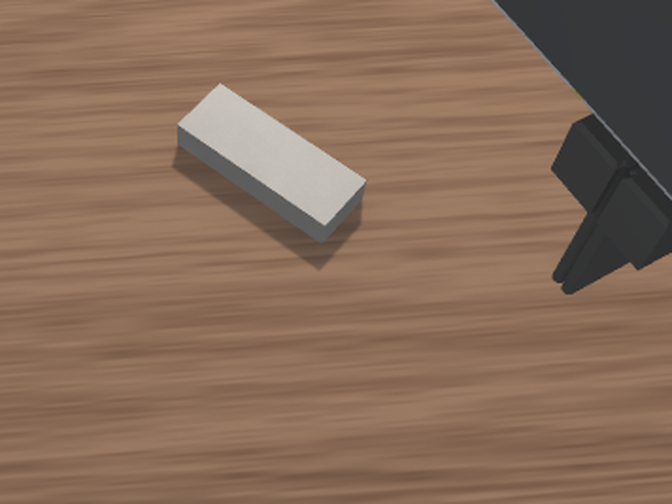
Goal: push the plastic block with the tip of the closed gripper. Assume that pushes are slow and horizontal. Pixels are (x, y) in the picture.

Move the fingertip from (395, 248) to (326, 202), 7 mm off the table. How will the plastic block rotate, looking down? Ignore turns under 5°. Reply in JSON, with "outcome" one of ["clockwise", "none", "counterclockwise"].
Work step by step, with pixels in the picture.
In the picture, it goes mostly left.
The center of mass is at (269, 161).
The push's line passes through the center of mass.
Pushing left, through the center of mass, slides it with almost no turn.
Answer: {"outcome": "none"}
